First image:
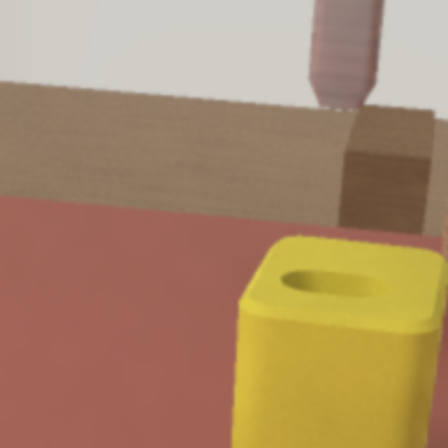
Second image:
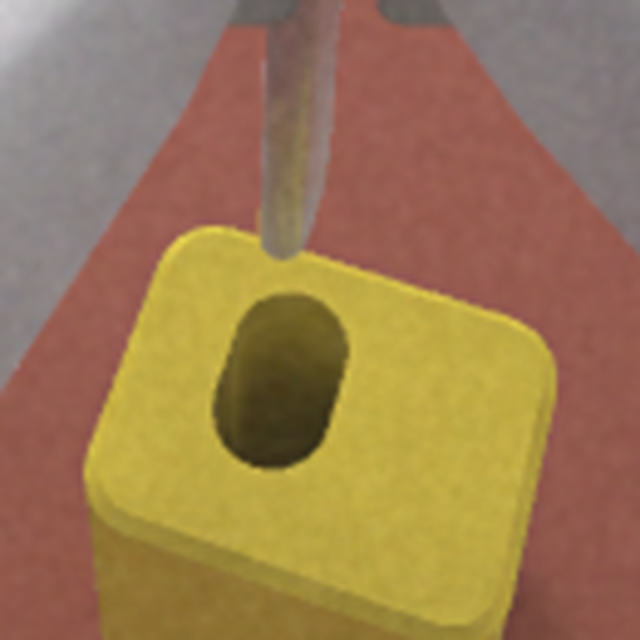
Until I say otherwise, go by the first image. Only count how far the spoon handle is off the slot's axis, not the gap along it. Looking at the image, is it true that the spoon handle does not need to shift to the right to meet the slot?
No
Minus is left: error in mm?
-1.7 mm
